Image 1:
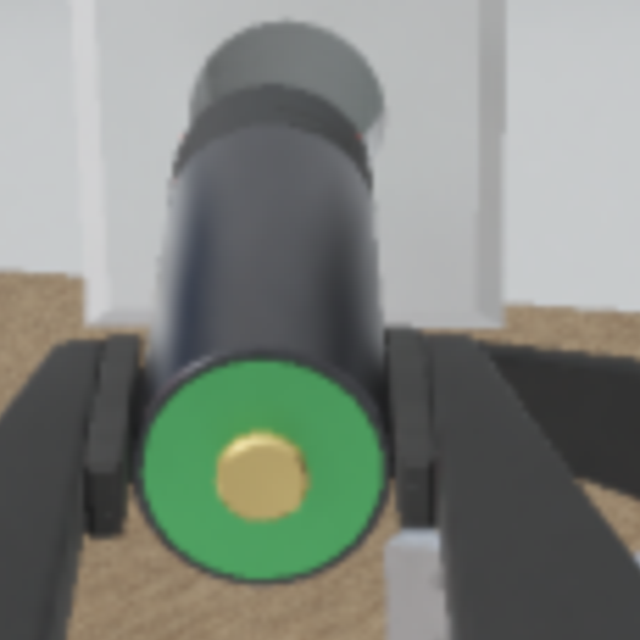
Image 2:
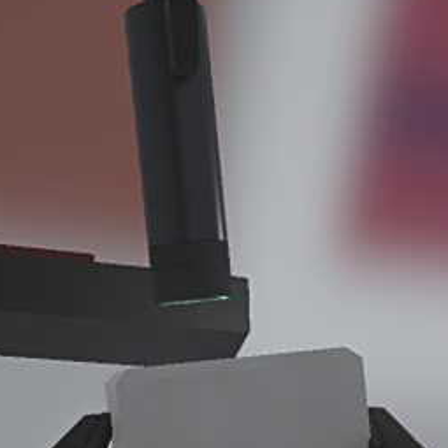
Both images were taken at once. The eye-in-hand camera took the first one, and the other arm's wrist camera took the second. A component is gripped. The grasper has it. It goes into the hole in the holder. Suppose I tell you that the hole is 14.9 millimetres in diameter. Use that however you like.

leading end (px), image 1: [272, 178]
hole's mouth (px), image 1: [287, 116]
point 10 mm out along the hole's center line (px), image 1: [277, 156]
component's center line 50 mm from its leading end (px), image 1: [262, 471]
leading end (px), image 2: [193, 301]
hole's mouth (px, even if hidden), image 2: [208, 361]
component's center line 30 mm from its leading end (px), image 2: [176, 130]
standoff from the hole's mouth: 11 mm
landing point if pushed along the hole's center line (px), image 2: [200, 362]
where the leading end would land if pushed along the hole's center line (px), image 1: [283, 133]
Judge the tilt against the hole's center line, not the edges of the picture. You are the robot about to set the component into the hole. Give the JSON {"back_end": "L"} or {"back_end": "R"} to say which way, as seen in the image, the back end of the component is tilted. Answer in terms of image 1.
{"back_end": "R"}
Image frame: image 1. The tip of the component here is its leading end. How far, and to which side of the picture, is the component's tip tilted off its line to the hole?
3.8° to the left
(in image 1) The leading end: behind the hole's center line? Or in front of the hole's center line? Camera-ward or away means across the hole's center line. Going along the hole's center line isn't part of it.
behind
